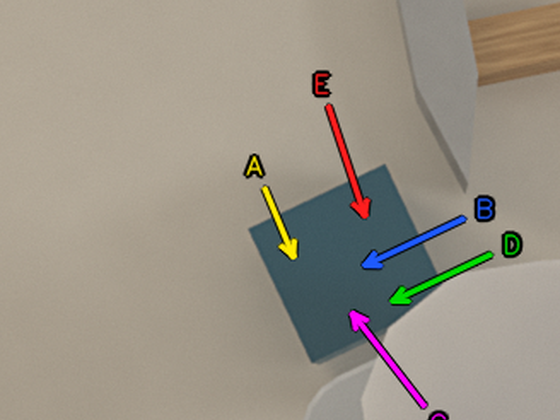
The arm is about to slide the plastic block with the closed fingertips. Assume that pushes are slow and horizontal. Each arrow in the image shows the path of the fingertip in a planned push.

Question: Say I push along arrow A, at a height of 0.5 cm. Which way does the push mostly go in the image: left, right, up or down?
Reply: down

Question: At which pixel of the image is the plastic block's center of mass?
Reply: (351, 268)

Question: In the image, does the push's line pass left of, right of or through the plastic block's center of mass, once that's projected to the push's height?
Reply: Left of it

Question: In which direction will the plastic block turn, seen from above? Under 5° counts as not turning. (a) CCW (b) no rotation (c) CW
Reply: a
